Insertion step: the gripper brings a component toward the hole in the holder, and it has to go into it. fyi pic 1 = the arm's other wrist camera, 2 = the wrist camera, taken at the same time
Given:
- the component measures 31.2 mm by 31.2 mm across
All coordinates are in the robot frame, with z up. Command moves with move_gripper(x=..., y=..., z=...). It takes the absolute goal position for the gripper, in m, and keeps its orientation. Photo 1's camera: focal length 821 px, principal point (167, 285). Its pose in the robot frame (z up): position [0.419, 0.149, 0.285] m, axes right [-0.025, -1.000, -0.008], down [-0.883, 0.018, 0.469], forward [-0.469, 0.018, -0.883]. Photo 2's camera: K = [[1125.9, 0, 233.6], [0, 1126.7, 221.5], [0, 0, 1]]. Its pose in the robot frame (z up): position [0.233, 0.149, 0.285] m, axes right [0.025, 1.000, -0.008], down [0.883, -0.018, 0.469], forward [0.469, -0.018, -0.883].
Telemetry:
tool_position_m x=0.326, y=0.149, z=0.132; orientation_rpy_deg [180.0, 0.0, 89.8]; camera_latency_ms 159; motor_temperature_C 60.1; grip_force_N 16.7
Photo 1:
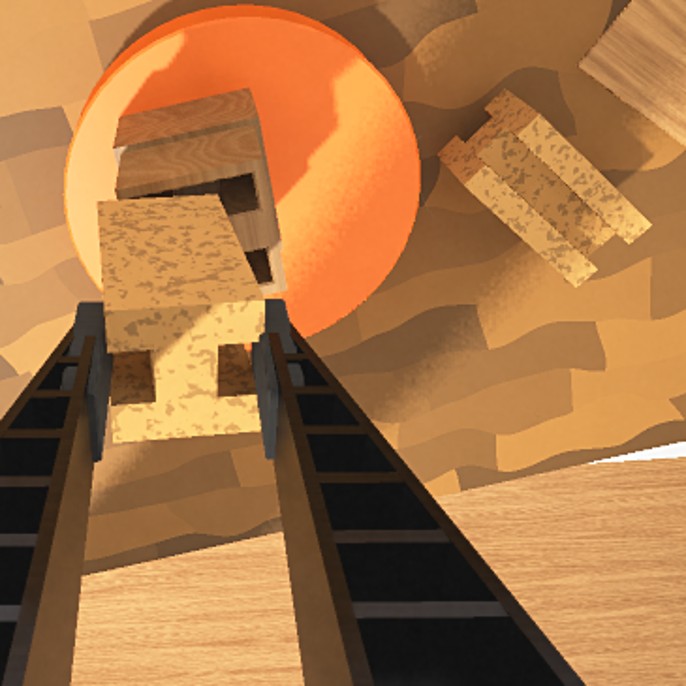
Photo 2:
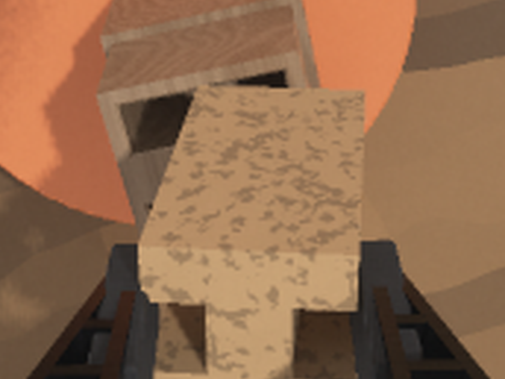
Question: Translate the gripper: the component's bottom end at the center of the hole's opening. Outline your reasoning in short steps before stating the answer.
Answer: Now at x=0.326, y=0.149, z=0.132
Move by x=0.002, y=-0.012, z=-0.003
x: 0.326 + 0.002 = 0.328
y: 0.149 - 0.012 = 0.137
z: 0.132 - 0.003 = 0.129
Final answer: move_gripper(x=0.328, y=0.137, z=0.129)
